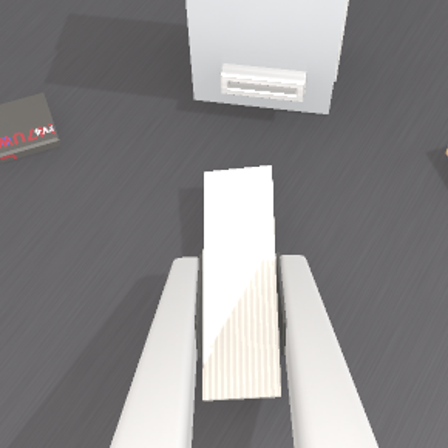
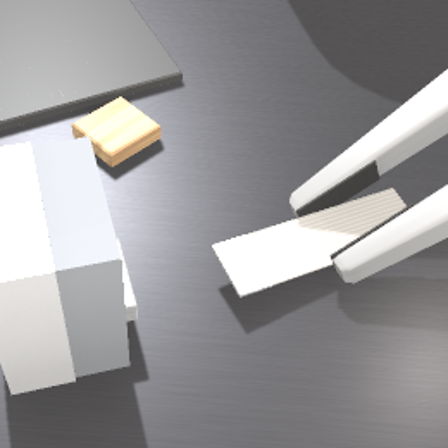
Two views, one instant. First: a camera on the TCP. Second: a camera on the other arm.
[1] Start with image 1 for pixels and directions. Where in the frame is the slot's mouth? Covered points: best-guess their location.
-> (261, 88)
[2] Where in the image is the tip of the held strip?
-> (237, 170)
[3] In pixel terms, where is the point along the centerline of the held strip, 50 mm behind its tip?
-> (241, 362)
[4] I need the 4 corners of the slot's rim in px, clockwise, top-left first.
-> (227, 82), (296, 89), (295, 95), (227, 88)
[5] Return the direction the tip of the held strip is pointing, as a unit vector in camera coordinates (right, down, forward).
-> [0.00, -0.93, 0.37]
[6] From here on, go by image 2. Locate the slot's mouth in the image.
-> (128, 277)
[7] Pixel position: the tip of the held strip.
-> (225, 271)
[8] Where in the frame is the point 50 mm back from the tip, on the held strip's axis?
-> (385, 217)
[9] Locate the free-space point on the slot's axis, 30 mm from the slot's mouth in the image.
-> (244, 255)
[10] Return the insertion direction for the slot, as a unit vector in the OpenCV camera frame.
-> [-0.97, 0.19, -0.17]
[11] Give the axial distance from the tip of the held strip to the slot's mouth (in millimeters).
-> 25 mm
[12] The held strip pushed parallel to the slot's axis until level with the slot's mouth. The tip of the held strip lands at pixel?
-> (130, 289)
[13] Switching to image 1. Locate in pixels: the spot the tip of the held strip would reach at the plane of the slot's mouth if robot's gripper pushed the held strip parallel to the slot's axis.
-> (254, 96)
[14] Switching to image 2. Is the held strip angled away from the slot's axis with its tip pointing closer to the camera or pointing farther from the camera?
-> Closer
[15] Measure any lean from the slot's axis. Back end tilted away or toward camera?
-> away
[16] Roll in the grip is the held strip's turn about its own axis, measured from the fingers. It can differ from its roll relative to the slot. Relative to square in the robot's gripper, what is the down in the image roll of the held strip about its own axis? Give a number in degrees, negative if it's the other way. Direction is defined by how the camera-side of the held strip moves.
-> 6.0
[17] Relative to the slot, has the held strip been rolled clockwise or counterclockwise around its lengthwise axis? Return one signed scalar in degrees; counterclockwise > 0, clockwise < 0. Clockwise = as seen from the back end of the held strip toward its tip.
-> 6.0
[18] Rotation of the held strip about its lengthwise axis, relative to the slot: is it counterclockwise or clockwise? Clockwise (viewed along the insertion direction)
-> Counterclockwise
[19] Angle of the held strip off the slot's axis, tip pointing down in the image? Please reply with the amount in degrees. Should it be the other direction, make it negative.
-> 6.6
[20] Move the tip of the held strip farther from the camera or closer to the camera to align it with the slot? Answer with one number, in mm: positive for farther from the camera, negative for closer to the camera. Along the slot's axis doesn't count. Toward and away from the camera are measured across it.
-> -1
